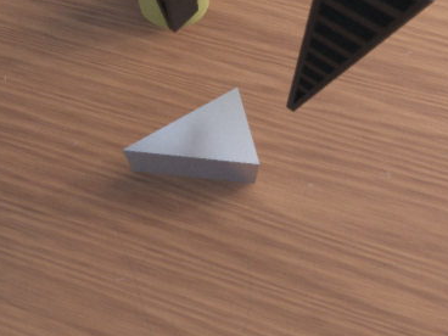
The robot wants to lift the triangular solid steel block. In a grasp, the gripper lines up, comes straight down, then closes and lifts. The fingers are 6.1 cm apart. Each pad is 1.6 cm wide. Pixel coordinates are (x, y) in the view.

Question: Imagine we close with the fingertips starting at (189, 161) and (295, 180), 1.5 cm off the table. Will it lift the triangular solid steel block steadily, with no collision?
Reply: No
